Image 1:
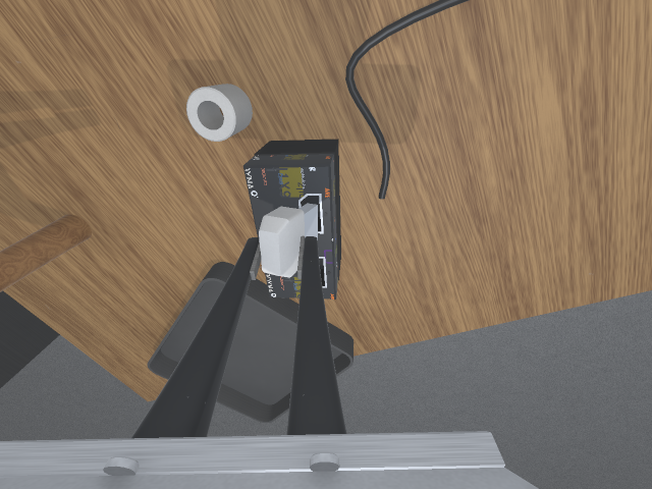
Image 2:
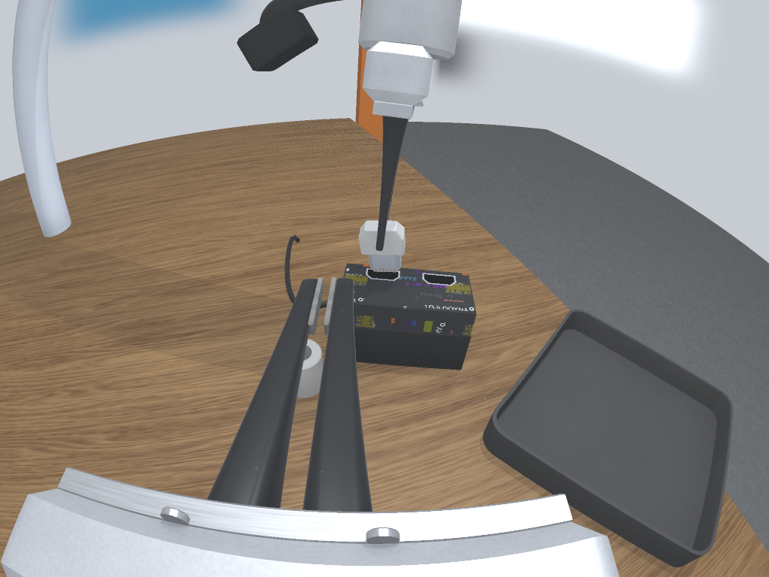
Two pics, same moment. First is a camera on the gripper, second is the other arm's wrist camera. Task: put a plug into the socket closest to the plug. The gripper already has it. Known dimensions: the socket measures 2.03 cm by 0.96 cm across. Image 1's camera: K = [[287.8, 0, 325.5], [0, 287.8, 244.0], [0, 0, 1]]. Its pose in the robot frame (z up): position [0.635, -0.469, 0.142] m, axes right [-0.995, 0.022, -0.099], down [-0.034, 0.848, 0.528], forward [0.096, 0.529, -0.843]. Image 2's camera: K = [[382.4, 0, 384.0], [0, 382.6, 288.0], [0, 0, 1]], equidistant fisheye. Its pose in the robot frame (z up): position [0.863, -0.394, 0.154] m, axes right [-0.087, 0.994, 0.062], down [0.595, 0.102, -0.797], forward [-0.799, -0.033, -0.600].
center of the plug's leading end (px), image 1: (309, 222)
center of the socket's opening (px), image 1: (311, 214)
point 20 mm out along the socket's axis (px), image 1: (304, 233)
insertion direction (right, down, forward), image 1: [0.10, -0.53, 0.84]
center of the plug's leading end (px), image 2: (385, 266)
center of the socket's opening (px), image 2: (382, 274)
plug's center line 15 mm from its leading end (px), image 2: (383, 250)
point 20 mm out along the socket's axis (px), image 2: (384, 248)
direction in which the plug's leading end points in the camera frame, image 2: [0.08, 0.61, 0.79]
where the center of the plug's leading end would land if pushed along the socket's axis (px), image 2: (385, 274)
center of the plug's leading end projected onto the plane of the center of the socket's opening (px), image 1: (311, 216)
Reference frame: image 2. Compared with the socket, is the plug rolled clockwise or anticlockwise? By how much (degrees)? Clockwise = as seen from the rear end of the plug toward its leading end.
clockwise, 2.3°
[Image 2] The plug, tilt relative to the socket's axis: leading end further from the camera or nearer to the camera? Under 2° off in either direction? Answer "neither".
further
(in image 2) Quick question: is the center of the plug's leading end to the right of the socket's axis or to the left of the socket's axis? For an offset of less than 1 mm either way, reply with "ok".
right
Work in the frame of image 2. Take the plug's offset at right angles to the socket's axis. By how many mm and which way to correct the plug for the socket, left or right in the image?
1.4 mm left
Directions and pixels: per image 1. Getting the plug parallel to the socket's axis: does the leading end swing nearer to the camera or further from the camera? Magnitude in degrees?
nearer, 1.2°
